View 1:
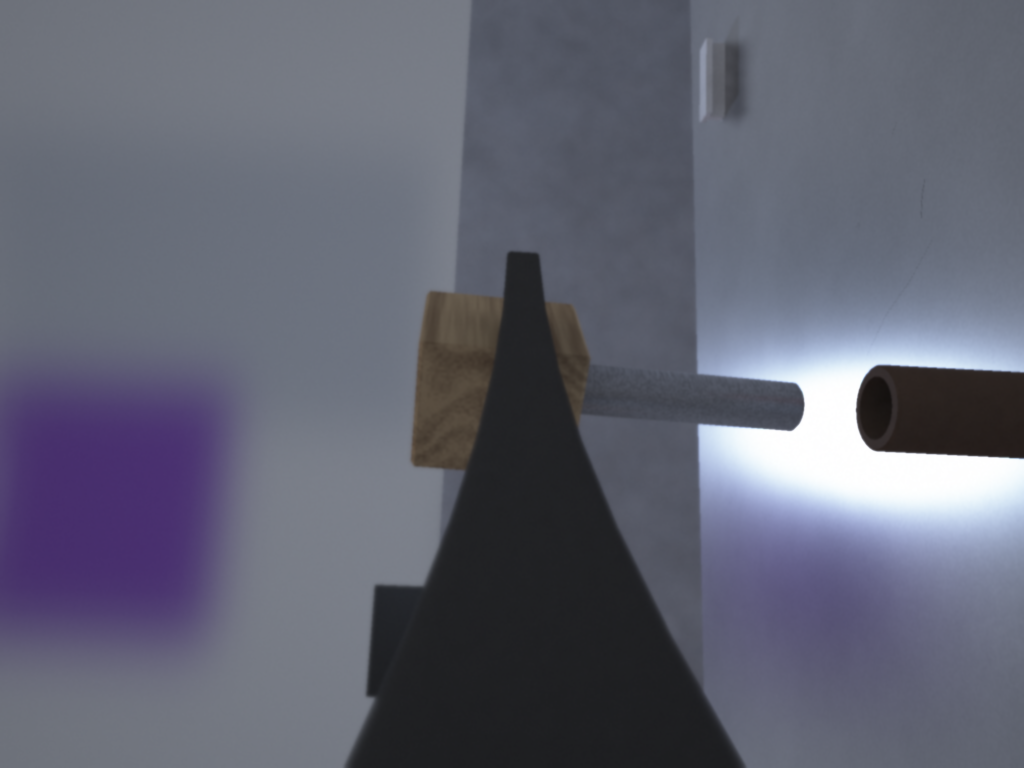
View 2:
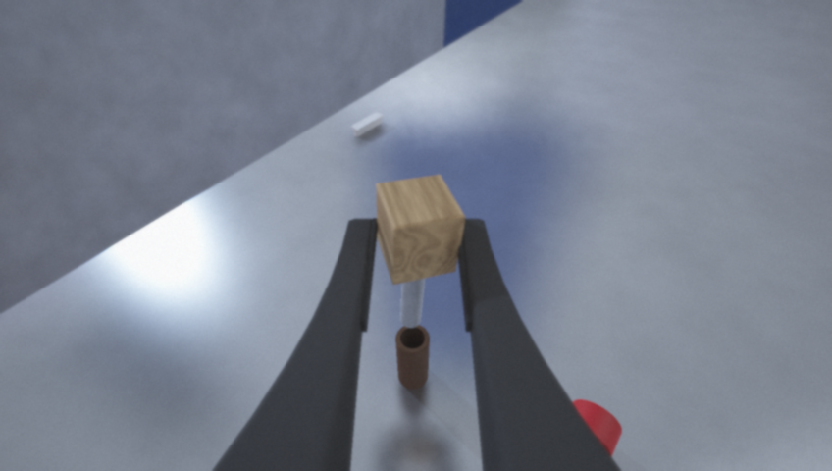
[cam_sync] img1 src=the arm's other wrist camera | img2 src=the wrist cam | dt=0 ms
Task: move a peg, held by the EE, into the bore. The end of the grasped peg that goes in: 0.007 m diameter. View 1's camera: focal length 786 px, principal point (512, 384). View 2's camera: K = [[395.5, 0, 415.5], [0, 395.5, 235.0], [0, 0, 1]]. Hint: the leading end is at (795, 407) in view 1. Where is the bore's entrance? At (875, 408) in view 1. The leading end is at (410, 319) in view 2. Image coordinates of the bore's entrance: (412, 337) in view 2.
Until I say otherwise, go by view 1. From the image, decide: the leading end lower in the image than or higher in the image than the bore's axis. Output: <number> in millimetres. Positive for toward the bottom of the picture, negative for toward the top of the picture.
0.5
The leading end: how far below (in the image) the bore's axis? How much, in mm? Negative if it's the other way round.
0.5
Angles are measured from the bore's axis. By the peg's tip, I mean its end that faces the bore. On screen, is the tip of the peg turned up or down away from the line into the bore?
down
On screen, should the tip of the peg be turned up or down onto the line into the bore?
up
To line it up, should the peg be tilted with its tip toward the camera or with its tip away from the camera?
Tilt it 2° with its tip toward the camera.
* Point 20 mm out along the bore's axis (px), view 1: (735, 400)
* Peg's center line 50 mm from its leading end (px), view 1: (438, 376)
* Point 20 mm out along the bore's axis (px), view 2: (412, 304)
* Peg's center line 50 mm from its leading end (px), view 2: (418, 206)
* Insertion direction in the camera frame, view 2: [0.00, 0.72, 0.69]
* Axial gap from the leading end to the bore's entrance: 11.2 mm
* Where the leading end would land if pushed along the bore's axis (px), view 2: (410, 337)
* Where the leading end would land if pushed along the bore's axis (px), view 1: (873, 411)
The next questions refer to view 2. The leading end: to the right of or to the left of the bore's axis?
Left
